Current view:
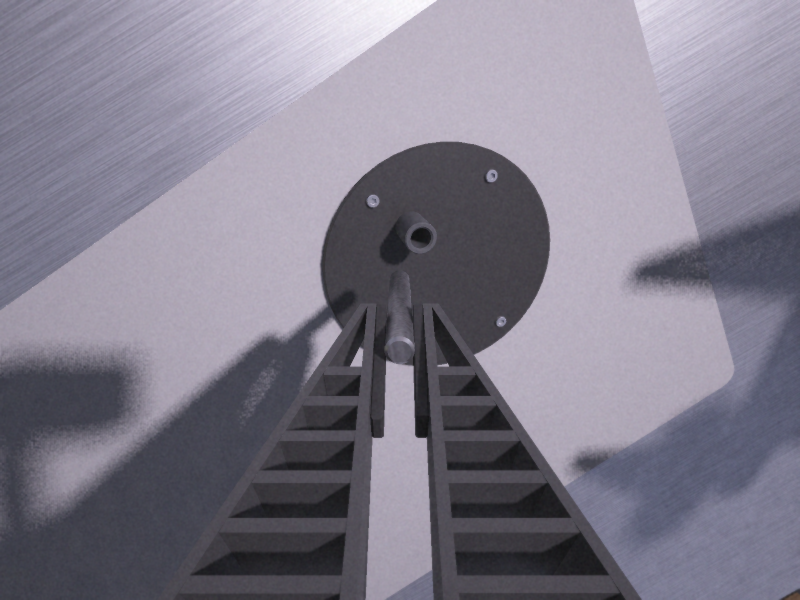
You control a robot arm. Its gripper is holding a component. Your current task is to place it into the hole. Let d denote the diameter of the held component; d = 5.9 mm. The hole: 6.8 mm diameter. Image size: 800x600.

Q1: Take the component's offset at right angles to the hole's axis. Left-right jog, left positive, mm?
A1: -10.2 mm
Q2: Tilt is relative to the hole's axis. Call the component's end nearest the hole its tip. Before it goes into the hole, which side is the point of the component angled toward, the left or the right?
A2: It's angled toward the right.
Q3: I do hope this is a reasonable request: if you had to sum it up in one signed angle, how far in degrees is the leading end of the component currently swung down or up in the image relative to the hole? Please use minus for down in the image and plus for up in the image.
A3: -6.7°
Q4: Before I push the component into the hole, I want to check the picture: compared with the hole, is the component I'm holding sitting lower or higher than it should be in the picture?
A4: lower
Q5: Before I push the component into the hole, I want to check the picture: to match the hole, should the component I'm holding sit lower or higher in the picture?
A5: higher
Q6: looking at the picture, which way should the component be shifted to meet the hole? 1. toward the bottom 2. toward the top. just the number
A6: 2
